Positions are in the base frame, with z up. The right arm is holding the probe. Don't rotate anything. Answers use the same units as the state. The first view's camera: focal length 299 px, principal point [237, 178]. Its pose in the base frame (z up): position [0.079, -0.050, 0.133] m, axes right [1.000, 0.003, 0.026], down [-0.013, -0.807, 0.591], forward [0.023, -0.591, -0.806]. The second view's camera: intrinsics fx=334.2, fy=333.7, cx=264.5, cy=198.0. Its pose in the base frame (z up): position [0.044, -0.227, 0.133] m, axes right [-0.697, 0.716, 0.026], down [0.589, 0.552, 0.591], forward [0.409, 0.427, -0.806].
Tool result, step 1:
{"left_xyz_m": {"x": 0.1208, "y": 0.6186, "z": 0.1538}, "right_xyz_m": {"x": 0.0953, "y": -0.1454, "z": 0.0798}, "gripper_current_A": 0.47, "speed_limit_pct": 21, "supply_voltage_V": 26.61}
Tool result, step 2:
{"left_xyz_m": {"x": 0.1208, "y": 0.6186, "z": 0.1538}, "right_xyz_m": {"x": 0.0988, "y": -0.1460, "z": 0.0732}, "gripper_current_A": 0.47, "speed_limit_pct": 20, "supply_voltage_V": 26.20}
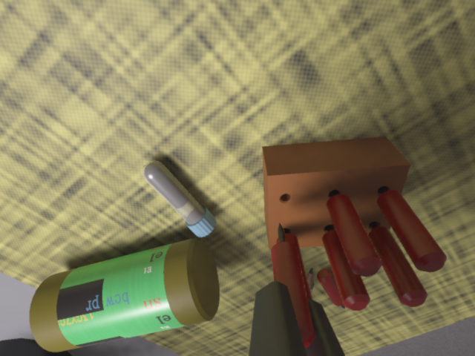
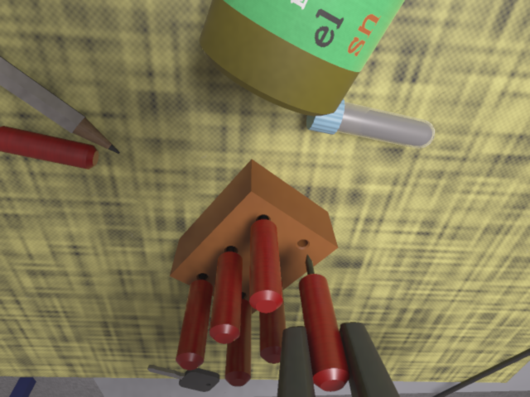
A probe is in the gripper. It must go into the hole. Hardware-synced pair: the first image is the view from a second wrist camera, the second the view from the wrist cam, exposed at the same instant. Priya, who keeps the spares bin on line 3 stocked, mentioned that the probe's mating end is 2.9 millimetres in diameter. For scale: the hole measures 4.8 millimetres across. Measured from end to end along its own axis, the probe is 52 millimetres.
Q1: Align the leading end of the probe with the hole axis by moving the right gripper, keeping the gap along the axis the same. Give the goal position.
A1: {"x": 0.1030, "y": -0.1419, "z": 0.0732}
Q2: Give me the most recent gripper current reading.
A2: 0.47 A
